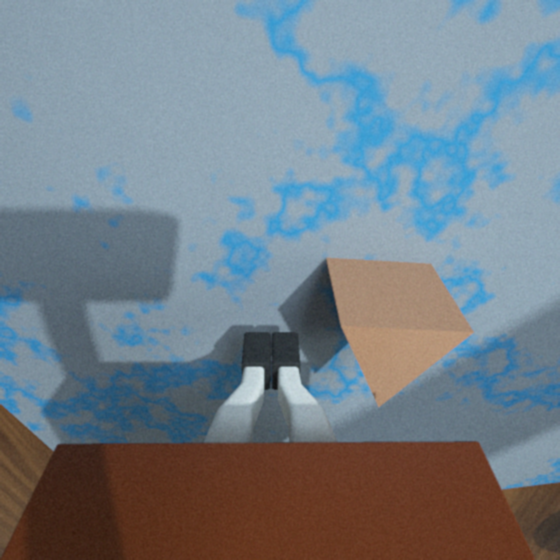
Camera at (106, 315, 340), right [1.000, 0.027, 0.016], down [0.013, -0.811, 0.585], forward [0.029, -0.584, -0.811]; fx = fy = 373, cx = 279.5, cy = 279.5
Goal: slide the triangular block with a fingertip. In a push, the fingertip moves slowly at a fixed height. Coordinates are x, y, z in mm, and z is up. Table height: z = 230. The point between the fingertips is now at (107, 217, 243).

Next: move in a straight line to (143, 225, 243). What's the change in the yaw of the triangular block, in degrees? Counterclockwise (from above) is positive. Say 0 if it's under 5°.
45

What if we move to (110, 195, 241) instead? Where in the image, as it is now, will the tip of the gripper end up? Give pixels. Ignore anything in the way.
(278, 379)

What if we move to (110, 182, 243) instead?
(277, 402)

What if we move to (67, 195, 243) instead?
(169, 383)
